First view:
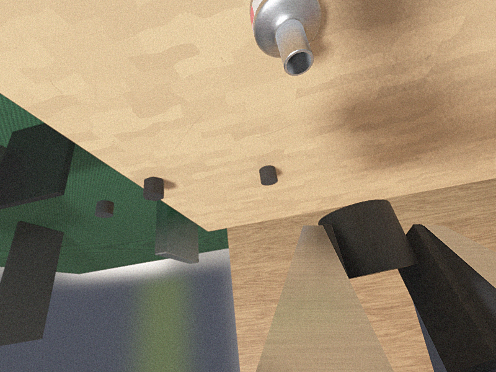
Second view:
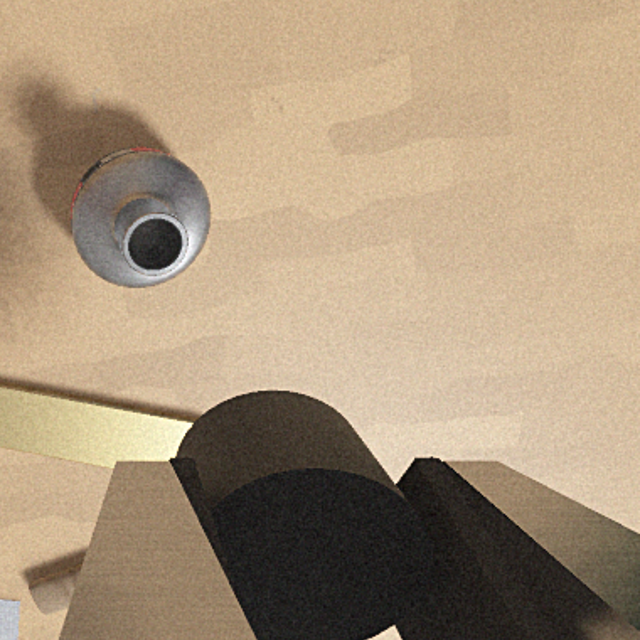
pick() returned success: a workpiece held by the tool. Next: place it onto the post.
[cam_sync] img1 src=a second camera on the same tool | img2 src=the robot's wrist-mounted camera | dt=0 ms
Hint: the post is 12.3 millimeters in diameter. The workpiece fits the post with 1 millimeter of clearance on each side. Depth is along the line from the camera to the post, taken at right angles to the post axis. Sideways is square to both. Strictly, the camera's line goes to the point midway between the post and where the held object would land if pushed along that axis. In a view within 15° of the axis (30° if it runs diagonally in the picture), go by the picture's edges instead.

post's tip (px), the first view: [298, 63]
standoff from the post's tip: 67.2 mm
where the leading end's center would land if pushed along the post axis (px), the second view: [164, 289]
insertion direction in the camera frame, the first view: [-0.13, -0.89, 0.43]
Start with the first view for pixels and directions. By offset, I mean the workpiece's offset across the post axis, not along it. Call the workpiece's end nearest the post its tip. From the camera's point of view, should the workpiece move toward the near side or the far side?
Toward the far side.
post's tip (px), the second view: [155, 244]
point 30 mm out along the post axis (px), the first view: [317, 121]
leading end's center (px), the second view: [265, 469]
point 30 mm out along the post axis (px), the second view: [183, 286]
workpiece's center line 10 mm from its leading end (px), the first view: [367, 252]
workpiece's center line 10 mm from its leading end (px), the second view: [291, 529]
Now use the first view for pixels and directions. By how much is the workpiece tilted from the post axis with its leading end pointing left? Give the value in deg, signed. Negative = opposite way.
3
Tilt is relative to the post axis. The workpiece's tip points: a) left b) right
a
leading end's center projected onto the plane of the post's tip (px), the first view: [296, 43]
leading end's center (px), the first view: [352, 213]
